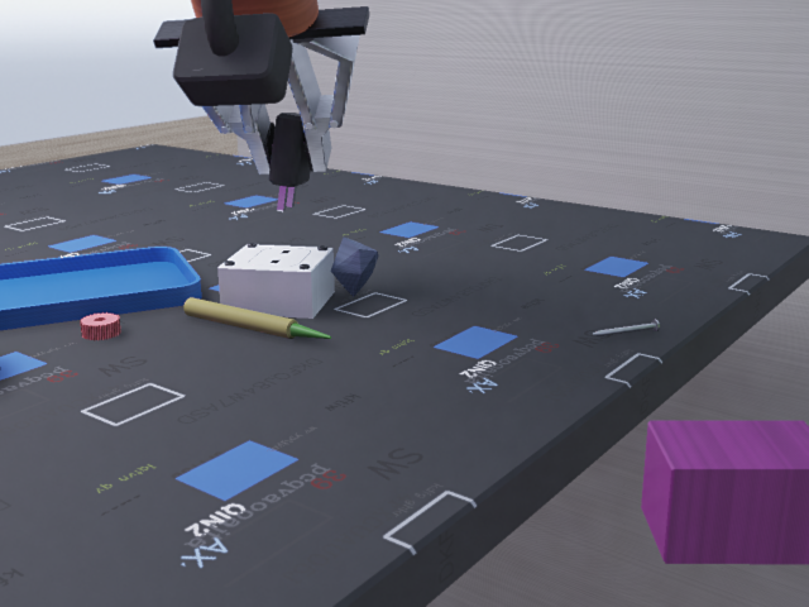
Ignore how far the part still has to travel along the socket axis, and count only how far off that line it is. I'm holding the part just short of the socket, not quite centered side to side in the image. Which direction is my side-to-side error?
Rightward.
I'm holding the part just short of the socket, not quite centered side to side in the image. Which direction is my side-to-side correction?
Leftward.
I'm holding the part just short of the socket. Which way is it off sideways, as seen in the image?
Right.
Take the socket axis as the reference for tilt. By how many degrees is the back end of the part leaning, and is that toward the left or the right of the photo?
10°, toward the right.
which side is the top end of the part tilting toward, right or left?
right
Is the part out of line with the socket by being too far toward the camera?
No
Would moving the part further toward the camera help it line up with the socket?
Yes
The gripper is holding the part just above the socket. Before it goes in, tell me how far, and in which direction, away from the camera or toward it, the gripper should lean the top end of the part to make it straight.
5 degrees, toward the camera
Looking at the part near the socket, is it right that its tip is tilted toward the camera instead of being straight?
Yes
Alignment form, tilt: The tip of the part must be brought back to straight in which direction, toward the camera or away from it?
The tip must be brought back 5° away from the camera.
